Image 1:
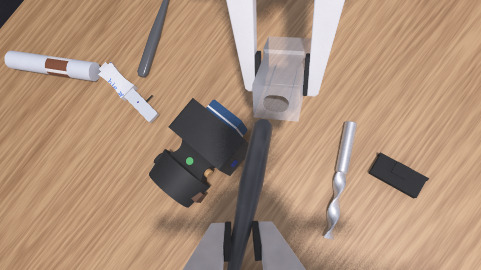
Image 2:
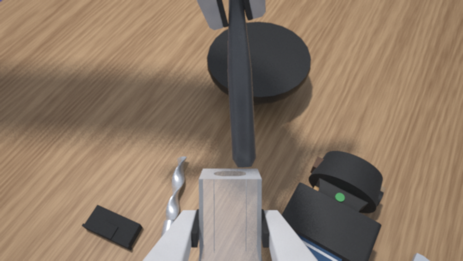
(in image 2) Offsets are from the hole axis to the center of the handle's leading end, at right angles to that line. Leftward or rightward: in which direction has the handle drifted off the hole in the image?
Rightward

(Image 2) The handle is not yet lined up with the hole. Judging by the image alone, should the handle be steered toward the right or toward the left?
Toward the left

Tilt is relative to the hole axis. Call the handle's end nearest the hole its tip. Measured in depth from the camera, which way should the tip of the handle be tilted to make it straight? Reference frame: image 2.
Away from the camera

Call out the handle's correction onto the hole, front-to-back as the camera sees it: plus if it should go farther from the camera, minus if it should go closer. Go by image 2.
-13 mm

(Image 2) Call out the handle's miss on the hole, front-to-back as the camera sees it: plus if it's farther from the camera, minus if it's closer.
+13 mm

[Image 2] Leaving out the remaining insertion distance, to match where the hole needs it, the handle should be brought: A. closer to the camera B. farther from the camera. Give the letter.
A

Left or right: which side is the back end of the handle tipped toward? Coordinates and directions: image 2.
Left

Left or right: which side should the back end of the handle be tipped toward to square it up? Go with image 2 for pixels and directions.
Right
